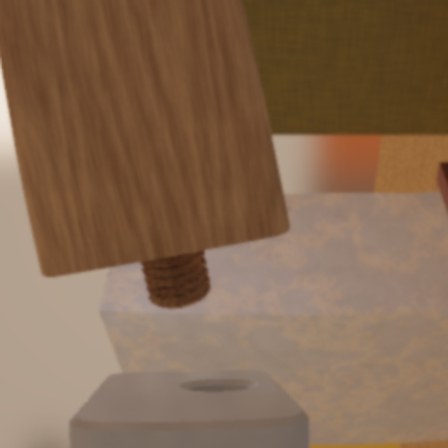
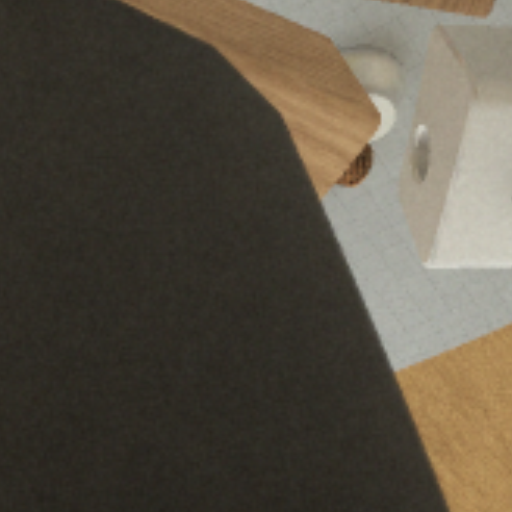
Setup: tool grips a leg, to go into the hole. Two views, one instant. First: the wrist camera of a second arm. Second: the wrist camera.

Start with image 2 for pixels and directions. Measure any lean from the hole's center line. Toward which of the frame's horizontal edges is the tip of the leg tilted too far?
Toward the bottom edge

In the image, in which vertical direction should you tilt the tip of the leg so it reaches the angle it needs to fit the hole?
Up

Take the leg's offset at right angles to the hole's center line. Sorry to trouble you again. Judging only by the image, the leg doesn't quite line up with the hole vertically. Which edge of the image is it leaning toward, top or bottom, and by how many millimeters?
Bottom, 2 mm

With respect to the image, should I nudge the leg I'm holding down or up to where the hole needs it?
up

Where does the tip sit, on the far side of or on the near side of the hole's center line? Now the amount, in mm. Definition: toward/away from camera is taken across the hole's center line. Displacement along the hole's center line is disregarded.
5 mm to the near side

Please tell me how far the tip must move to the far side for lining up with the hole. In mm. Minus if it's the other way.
5

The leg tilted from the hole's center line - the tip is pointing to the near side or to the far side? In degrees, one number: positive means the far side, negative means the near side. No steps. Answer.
24

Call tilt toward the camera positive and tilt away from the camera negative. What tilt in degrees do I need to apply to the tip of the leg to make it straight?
+24°
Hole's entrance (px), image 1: (218, 384)
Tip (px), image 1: (180, 293)
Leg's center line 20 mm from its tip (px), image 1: (154, 171)
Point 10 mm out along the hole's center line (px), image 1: (217, 321)
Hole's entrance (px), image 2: (420, 154)
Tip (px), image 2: (357, 165)
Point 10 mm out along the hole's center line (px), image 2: (373, 153)
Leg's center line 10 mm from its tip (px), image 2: (319, 147)
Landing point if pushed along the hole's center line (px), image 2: (427, 166)
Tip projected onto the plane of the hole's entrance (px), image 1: (182, 386)

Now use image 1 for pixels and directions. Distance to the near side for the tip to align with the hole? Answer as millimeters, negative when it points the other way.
-1
